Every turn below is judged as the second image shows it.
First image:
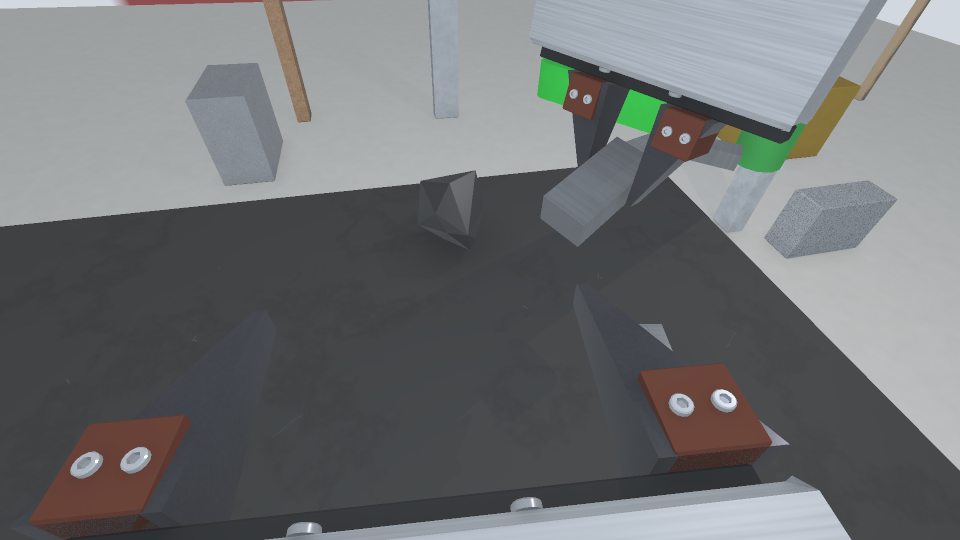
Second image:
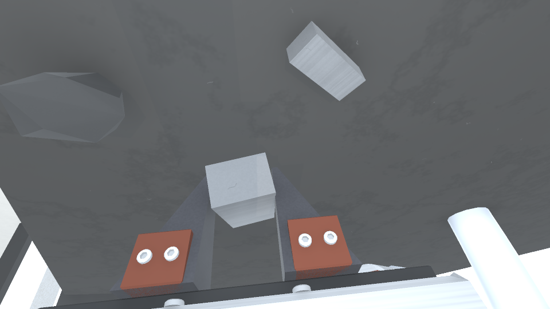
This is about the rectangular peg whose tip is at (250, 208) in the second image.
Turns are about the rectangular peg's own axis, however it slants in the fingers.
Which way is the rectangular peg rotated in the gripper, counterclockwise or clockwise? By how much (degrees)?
Counterclockwise, 9°
